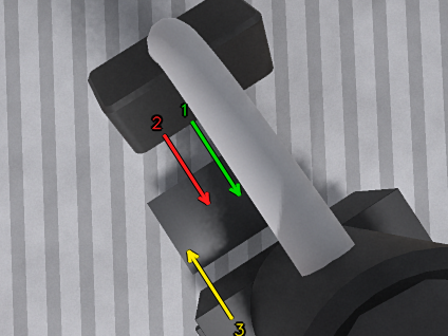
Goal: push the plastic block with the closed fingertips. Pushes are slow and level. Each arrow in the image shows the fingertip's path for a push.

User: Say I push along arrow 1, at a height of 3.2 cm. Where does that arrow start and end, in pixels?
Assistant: From (192, 122) to (238, 194)

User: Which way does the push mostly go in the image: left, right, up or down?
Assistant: down

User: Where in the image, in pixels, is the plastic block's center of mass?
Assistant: (212, 210)

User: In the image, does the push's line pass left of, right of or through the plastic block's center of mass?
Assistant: Right of it

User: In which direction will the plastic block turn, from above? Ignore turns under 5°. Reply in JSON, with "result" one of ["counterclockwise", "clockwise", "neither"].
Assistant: {"result": "clockwise"}
